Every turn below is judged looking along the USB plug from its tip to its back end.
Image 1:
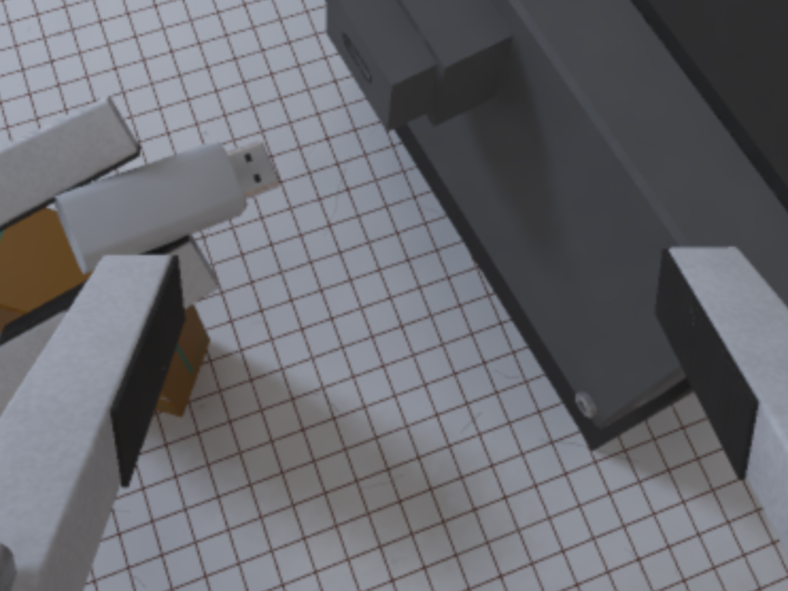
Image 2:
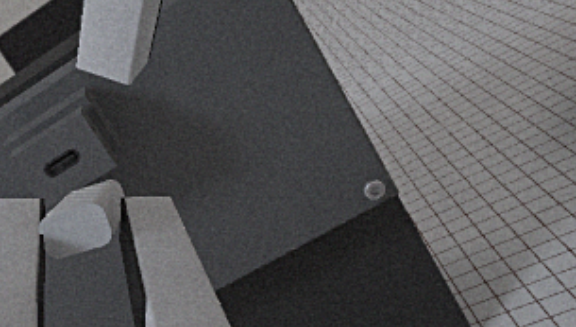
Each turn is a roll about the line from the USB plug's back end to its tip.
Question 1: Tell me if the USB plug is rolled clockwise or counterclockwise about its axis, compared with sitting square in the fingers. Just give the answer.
Clockwise

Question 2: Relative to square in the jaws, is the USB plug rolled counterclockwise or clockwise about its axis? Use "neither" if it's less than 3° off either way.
Clockwise
